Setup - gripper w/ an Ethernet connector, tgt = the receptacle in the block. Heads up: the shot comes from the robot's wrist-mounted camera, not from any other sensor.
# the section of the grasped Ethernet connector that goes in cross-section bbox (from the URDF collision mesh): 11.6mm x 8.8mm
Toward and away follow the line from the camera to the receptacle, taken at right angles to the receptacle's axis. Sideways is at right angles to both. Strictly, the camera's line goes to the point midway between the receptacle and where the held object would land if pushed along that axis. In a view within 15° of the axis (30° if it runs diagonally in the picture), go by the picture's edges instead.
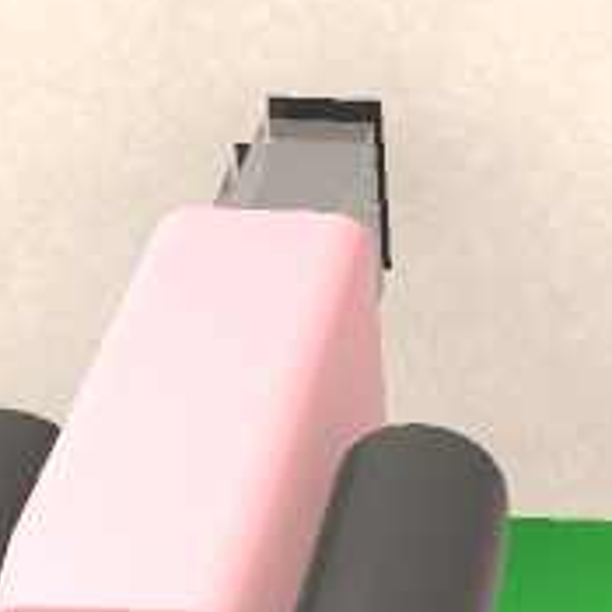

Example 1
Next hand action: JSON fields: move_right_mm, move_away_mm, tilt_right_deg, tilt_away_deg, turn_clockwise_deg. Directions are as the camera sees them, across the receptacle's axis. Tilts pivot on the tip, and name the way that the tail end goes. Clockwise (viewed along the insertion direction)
{"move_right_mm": -0.1, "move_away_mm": 0.1, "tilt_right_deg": 0, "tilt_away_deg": 0, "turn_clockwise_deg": 0}
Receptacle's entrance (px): (330, 184)
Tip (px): (325, 203)
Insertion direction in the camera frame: [0.00, -0.52, 0.85]
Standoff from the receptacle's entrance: 2.5 mm
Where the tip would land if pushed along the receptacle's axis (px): (332, 183)
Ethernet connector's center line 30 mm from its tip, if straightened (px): (217, 494)
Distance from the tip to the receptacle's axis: 0.2 mm
